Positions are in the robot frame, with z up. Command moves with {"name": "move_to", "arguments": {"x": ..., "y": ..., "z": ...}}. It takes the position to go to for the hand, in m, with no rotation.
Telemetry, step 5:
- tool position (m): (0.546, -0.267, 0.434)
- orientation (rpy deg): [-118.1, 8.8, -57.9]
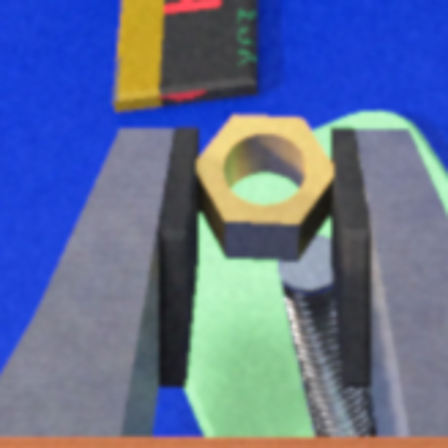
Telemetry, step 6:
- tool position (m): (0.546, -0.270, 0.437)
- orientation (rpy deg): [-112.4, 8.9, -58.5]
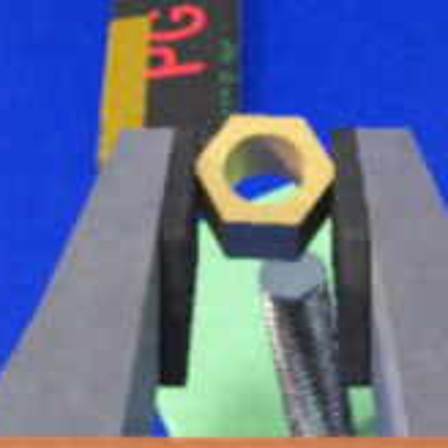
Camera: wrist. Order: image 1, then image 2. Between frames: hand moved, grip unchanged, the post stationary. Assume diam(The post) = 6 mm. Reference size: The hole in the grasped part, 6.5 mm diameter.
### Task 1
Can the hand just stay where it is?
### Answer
{"name": "move_to", "arguments": {"x": 0.546, "y": -0.270, "z": 0.437}}
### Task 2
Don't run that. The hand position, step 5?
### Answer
(0.546, -0.267, 0.434)
